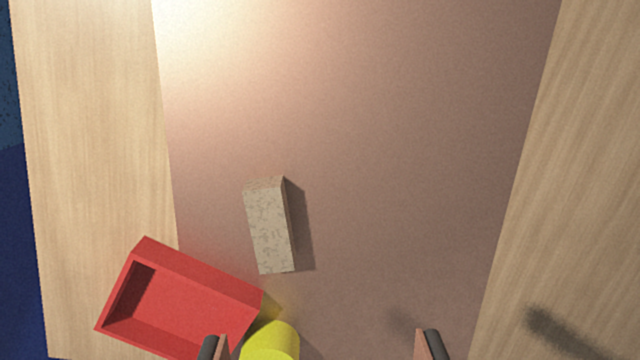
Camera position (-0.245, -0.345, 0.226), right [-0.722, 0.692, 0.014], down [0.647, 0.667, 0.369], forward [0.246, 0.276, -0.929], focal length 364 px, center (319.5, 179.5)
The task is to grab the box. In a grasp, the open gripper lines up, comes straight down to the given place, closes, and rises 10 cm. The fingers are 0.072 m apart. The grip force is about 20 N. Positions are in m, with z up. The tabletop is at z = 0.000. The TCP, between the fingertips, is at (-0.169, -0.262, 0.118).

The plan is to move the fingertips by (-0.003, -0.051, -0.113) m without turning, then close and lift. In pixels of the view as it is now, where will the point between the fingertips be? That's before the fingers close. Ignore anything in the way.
(266, 160)

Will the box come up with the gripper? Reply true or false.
false
